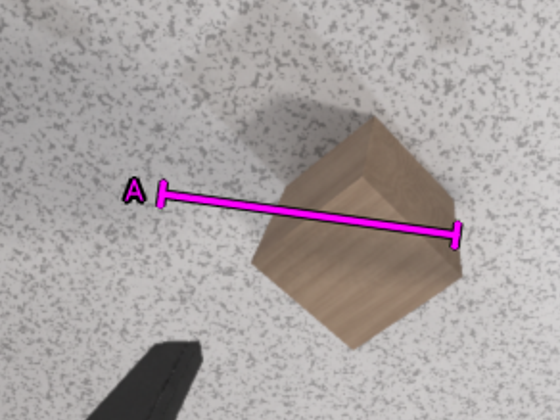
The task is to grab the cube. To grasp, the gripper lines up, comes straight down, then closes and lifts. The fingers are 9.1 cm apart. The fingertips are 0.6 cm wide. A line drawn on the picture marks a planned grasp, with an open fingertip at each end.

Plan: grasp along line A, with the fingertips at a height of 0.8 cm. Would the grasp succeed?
No
